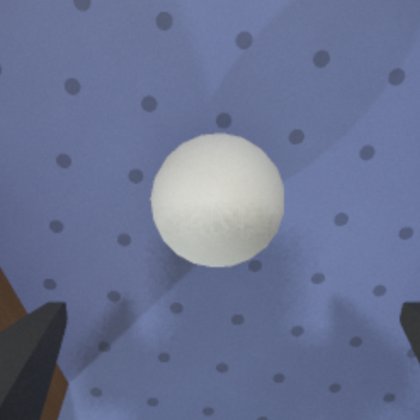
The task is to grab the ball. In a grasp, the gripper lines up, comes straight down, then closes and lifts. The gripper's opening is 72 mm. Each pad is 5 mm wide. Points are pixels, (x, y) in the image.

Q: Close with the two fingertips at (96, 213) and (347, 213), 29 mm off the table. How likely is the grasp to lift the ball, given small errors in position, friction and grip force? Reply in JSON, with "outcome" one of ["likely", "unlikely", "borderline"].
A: {"outcome": "borderline"}
